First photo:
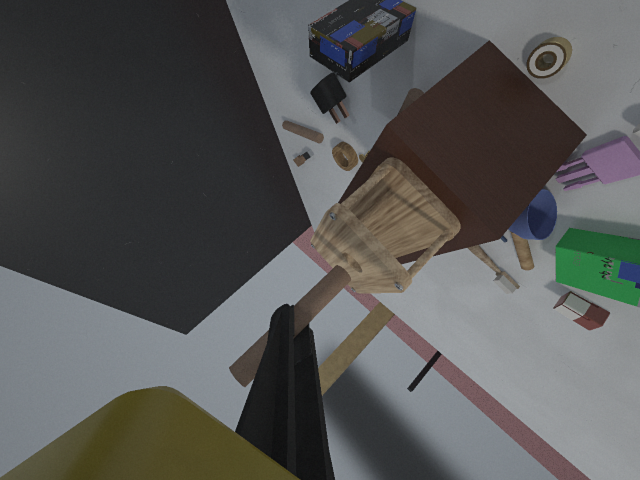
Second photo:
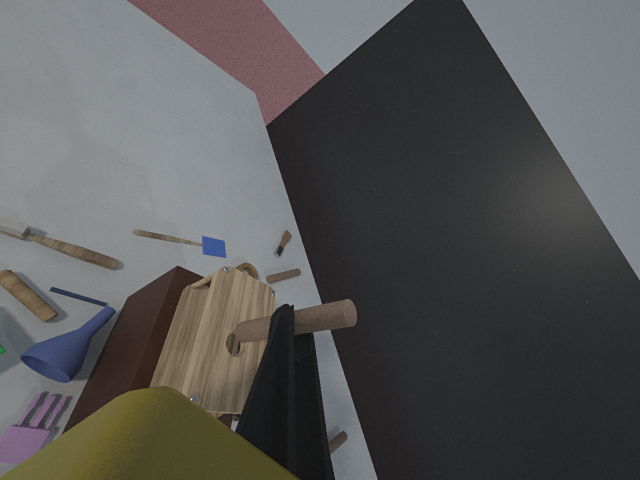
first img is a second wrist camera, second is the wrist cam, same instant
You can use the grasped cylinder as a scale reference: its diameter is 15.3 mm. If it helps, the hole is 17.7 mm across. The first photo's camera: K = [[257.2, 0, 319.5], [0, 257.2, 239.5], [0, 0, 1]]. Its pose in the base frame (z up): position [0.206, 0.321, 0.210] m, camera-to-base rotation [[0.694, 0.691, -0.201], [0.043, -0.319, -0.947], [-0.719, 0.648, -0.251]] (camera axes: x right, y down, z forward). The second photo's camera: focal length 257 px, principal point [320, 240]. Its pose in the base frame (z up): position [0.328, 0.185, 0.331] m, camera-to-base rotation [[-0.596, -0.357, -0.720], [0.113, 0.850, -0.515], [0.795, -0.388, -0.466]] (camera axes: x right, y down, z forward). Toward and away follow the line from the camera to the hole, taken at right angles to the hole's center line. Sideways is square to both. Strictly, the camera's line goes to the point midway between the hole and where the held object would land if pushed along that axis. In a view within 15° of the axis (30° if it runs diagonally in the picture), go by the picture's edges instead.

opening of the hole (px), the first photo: [351, 262]
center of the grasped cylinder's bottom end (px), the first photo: [343, 273]
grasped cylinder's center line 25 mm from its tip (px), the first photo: [318, 297]
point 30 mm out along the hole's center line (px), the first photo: [321, 291]
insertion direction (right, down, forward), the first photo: [0.72, -0.65, 0.25]
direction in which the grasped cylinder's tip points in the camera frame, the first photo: [0.71, -0.62, 0.35]
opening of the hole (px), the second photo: [237, 343]
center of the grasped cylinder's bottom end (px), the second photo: [243, 331]
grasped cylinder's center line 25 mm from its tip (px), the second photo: [266, 327]
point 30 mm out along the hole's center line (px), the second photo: [264, 334]
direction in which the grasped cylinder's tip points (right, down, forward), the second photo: [-0.80, 0.30, 0.52]
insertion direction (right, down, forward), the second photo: [-0.80, 0.39, 0.47]
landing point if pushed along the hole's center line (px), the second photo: [236, 334]
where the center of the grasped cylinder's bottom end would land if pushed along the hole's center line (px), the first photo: [351, 265]
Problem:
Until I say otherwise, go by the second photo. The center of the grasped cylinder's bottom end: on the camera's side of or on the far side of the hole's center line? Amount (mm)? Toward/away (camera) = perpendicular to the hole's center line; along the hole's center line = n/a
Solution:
1.3 mm to the far side
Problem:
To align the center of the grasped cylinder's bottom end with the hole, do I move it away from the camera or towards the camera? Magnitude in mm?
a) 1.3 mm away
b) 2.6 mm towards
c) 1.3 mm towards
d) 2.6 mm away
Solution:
c
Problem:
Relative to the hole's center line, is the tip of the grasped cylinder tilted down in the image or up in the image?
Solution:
up
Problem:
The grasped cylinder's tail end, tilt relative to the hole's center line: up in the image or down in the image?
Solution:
down
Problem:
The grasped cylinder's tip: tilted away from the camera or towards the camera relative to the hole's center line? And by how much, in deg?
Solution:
2 degrees away
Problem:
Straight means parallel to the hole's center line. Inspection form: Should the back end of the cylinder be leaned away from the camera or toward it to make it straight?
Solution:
The back end should be leaned 2° away from the camera.
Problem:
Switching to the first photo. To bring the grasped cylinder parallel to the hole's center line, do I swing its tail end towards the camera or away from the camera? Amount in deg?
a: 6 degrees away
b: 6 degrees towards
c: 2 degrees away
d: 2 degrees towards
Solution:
a
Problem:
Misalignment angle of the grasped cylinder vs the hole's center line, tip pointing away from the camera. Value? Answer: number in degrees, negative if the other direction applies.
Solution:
6
